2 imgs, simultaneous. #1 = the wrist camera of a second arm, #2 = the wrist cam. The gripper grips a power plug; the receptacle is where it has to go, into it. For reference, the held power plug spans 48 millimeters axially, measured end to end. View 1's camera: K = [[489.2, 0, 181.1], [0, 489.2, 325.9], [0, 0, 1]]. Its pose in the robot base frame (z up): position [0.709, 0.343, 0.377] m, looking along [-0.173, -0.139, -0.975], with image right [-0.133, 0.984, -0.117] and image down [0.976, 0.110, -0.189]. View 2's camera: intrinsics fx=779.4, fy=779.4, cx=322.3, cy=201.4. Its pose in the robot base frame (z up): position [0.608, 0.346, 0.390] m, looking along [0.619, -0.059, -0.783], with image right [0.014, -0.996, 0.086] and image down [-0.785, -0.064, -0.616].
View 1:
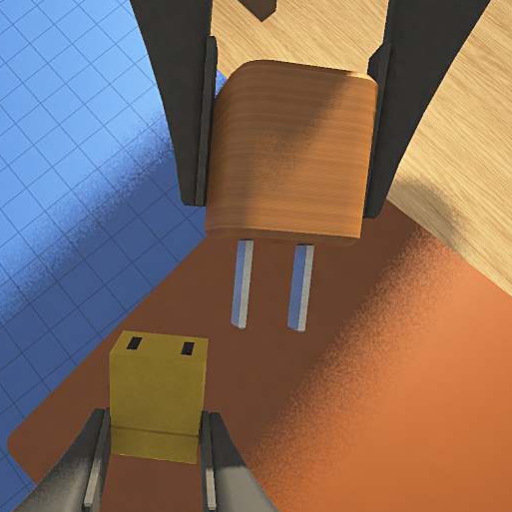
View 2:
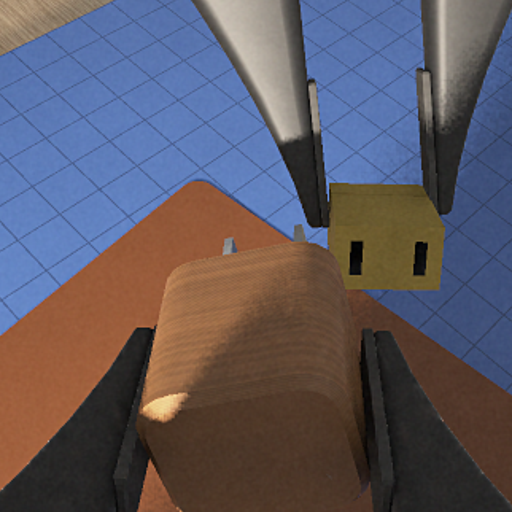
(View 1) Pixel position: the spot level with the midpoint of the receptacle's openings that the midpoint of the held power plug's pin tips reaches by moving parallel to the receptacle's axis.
(261, 368)

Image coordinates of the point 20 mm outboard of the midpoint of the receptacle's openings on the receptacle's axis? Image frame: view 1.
(163, 263)

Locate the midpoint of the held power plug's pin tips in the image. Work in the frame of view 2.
(267, 243)

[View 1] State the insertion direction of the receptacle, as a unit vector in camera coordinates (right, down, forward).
[-0.05, 0.92, 0.38]

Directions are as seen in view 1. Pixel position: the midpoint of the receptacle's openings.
(161, 345)

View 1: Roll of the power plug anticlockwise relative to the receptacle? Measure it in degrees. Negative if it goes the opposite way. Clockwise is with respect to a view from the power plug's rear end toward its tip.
15

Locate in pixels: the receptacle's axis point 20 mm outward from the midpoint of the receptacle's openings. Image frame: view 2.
(401, 304)

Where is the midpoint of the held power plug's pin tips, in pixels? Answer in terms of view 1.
(266, 328)

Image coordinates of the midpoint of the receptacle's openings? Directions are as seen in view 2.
(388, 258)

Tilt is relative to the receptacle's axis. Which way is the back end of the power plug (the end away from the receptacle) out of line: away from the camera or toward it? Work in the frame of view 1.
Away from the camera

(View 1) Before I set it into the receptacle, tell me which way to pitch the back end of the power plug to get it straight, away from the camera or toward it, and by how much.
Toward the camera by 14°

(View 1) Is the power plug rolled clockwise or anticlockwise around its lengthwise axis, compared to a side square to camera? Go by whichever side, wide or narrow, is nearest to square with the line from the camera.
anticlockwise

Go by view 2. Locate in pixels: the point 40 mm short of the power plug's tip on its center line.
(259, 415)

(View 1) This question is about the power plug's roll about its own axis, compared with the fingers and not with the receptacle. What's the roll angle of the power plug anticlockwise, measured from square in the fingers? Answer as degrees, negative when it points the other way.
14

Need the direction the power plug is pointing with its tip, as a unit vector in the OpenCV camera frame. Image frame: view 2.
[-0.03, -0.55, 0.84]

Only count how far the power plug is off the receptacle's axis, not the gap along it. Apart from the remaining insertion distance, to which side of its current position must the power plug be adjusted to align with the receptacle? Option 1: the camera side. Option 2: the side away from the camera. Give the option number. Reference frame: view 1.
2

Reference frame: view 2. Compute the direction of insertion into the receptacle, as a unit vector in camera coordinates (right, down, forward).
[-0.03, -0.33, 0.95]

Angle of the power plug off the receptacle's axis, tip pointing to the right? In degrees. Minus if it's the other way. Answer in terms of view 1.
0

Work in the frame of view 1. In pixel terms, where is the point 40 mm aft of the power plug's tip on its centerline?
(286, 130)

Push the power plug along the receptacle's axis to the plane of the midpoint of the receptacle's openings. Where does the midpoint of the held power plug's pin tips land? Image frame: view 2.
(269, 225)

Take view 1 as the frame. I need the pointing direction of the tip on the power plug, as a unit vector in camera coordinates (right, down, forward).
[-0.07, 0.99, 0.15]

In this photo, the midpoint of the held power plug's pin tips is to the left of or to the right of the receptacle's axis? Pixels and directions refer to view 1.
right

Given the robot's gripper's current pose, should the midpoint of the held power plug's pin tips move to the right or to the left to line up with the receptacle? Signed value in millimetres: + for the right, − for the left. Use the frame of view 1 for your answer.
-23.2
